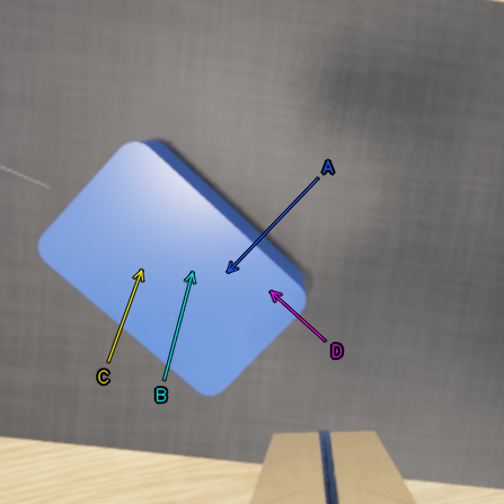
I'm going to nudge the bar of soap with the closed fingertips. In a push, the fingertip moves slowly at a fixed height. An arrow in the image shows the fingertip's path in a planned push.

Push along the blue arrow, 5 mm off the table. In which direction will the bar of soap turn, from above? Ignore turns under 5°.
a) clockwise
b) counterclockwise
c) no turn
a
